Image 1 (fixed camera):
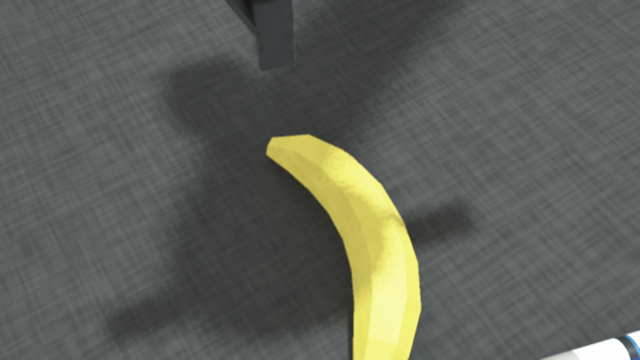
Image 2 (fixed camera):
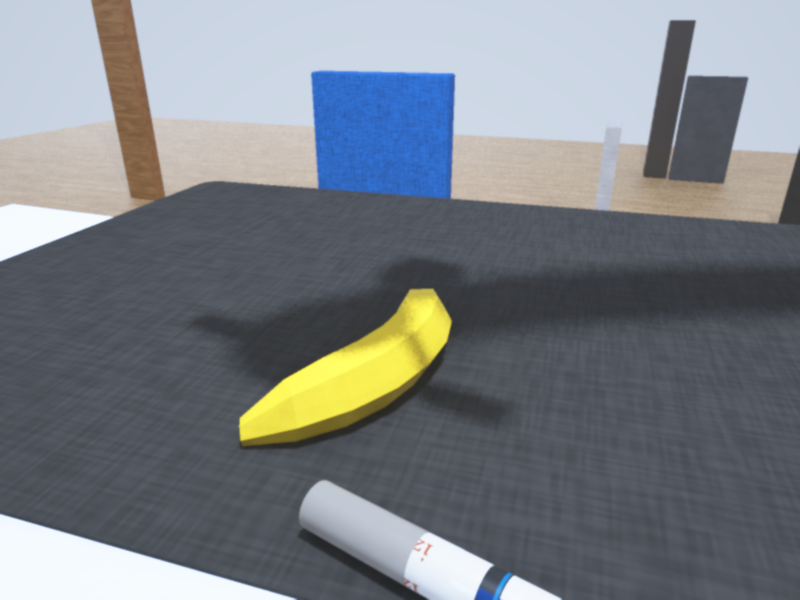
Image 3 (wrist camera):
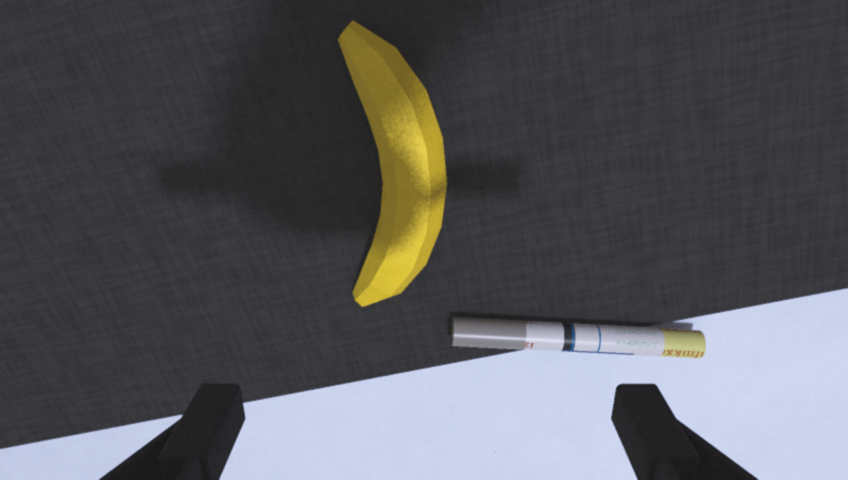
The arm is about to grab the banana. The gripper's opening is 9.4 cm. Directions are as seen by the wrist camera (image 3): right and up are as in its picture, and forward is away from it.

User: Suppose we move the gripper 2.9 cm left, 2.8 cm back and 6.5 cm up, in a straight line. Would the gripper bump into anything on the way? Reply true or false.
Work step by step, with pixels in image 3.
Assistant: Path of the gripper's tip: (427, 402) to (289, 125)
Height above the table: 16.3 cm to 16.3 cm
Nothing is in the way.
Answer: false

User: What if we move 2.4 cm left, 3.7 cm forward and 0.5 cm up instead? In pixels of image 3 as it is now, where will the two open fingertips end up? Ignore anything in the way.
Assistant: (206, 354) and (499, 354)

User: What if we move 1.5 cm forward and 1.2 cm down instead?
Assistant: (261, 428) and (594, 428)

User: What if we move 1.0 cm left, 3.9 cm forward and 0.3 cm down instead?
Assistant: (250, 377) and (540, 377)

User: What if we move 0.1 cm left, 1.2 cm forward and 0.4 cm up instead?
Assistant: (254, 374) and (595, 374)
